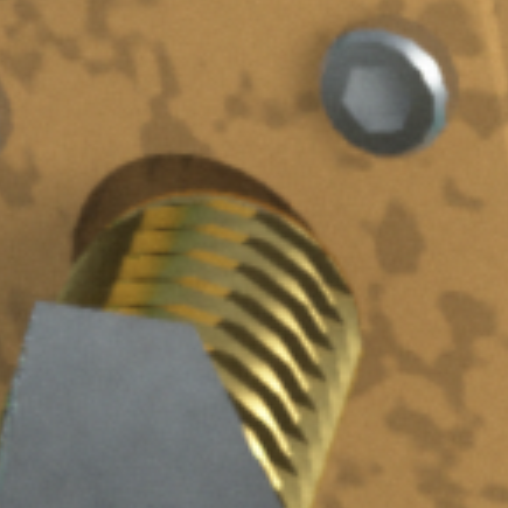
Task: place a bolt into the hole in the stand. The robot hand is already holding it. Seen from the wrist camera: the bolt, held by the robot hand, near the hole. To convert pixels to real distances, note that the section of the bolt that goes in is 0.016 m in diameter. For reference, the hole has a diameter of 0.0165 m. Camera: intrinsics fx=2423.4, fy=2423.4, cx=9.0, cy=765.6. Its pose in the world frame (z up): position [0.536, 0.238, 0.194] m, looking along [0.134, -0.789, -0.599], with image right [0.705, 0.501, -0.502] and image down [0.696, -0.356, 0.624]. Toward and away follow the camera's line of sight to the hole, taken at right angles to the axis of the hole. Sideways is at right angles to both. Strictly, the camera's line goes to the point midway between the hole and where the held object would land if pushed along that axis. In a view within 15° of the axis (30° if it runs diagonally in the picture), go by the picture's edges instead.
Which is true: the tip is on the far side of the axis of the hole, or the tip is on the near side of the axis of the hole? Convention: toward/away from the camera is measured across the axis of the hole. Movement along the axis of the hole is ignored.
Near side
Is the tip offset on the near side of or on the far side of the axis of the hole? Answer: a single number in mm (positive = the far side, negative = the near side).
-2
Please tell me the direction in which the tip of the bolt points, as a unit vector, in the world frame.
[-0.15, -0.20, -0.97]
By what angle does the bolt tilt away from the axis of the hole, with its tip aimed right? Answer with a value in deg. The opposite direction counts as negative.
-10
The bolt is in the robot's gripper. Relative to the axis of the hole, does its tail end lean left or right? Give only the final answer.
Right
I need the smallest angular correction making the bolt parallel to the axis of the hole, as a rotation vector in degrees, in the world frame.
[12, -9, 0]
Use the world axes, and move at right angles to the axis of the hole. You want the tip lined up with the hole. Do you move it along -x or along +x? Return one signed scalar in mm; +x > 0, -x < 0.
-1
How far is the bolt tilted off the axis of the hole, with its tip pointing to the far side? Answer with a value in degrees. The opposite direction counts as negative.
11
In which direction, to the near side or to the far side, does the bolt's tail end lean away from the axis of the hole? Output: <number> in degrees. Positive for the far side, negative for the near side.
-11
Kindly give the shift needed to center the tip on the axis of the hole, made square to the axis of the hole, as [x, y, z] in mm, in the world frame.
[-1.2, -2.3, 0.0]
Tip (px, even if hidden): (216, 322)
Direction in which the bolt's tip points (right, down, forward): [0.28, -0.64, 0.72]
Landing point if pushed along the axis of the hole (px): (246, 287)
